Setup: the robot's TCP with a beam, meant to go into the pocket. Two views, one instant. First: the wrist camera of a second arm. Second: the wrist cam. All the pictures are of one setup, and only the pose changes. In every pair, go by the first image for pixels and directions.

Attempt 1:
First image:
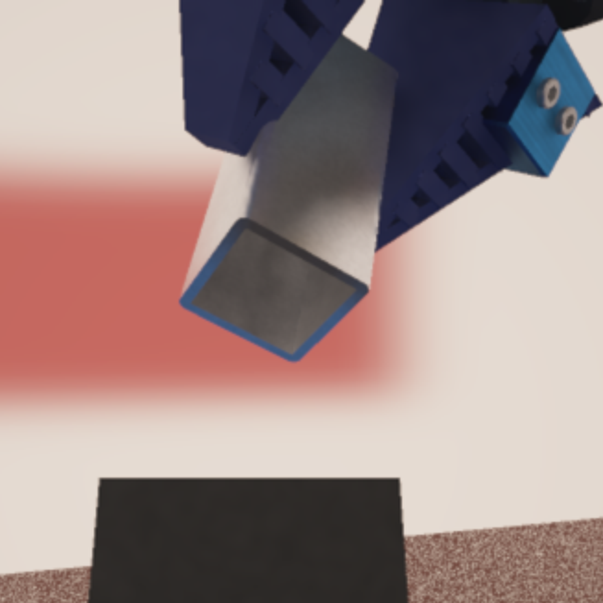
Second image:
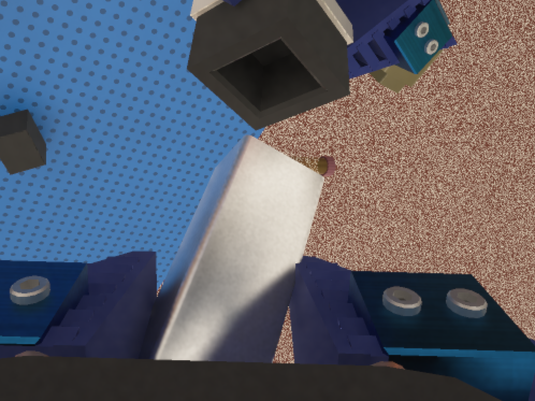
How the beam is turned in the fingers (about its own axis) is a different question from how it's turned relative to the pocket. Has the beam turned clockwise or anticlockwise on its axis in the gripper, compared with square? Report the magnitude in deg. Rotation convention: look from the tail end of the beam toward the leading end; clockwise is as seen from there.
Clockwise, 23°
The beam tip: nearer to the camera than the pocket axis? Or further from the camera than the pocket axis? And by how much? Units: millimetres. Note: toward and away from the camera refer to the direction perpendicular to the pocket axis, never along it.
Nearer, 2.8 mm
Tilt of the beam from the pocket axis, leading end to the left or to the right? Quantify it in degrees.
Left, 9°
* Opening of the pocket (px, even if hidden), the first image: [252, 524]

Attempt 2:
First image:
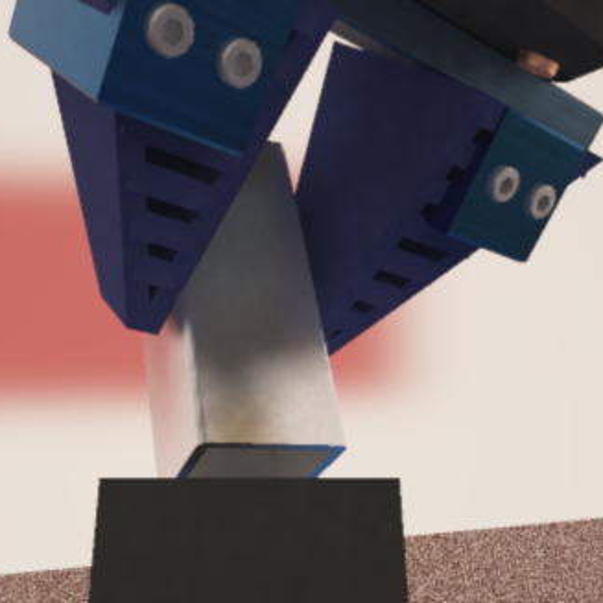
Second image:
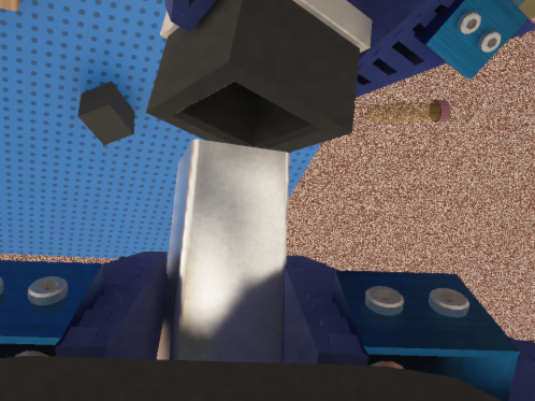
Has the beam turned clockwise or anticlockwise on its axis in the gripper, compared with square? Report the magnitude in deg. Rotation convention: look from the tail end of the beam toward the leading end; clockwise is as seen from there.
Clockwise, 15°
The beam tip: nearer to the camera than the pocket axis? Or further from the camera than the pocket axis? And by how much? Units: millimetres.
Further, 3.4 mm
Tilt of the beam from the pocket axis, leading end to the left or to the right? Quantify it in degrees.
Right, 9°
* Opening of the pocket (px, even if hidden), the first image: [252, 524]
